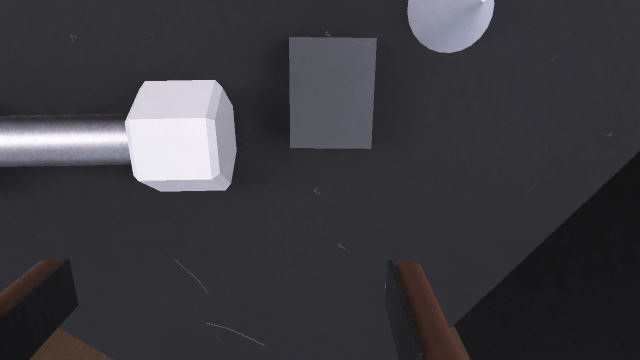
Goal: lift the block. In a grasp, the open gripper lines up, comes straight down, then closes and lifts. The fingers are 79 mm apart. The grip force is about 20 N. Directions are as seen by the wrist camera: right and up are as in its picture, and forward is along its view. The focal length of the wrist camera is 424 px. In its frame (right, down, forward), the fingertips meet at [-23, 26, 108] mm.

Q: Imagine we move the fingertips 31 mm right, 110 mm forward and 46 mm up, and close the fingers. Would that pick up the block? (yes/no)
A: yes
